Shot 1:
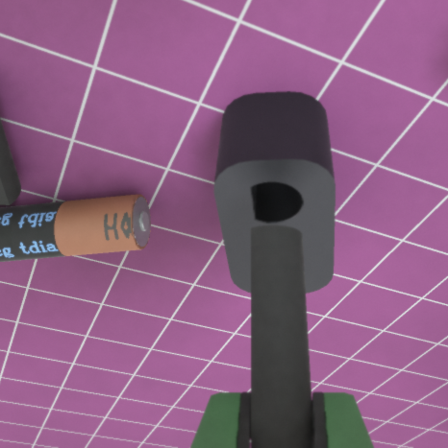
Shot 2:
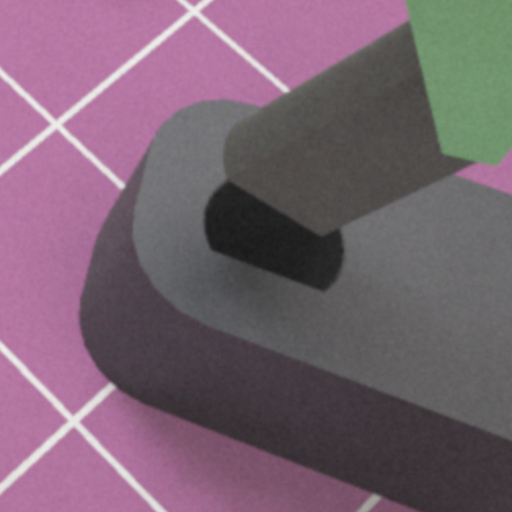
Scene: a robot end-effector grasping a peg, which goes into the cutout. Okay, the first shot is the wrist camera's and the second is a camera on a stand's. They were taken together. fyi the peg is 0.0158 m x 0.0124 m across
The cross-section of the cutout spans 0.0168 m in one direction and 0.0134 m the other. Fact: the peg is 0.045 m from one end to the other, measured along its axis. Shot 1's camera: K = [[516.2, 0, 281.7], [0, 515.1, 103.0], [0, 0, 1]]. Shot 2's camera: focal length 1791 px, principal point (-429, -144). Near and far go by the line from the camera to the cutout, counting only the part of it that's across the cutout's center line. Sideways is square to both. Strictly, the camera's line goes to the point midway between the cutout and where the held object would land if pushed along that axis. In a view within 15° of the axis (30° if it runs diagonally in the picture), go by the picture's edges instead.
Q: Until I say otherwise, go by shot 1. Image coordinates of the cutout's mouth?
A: (271, 203)
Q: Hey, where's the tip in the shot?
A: (270, 236)
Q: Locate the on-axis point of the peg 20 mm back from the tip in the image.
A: (272, 323)
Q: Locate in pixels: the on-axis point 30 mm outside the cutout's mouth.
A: (270, 307)
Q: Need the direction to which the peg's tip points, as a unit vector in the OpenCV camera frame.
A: [-0.03, -0.83, 0.56]
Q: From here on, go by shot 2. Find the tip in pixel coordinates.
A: (282, 176)
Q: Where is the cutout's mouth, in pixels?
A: (274, 234)
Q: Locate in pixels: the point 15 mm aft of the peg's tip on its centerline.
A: (365, 132)
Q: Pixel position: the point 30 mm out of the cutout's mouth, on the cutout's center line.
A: (364, 120)
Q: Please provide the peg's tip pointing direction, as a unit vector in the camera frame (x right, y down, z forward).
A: [-0.29, 0.48, 0.83]
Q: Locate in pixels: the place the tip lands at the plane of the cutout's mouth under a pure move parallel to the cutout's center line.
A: (246, 224)
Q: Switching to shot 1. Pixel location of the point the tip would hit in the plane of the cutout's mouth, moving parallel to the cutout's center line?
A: (270, 195)
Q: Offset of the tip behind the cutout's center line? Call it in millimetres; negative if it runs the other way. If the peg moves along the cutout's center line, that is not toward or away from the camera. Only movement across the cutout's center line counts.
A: -3.5
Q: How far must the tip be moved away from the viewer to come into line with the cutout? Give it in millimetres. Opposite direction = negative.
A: 3.5
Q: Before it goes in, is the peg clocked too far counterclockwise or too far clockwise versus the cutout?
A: clockwise
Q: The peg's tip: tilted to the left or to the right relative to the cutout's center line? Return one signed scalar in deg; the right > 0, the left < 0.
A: -2
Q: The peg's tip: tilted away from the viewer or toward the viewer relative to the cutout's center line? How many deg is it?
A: 17° toward
